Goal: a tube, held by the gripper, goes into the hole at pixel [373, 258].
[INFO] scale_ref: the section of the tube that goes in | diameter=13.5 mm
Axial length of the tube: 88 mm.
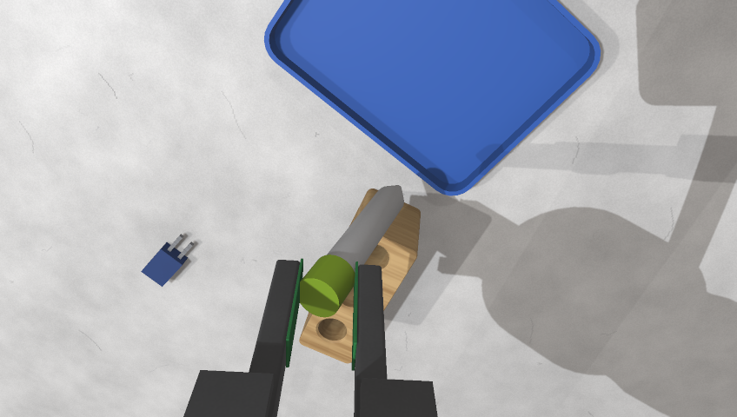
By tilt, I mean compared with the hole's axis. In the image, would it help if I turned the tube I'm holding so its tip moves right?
No

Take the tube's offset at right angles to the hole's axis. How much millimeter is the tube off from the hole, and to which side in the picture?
5.7 mm to the right

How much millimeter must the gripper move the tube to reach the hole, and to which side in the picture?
5.7 mm to the left

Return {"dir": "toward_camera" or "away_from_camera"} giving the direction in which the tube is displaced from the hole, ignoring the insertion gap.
{"dir": "toward_camera"}

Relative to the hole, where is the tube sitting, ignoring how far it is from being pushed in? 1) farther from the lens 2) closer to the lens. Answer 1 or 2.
2
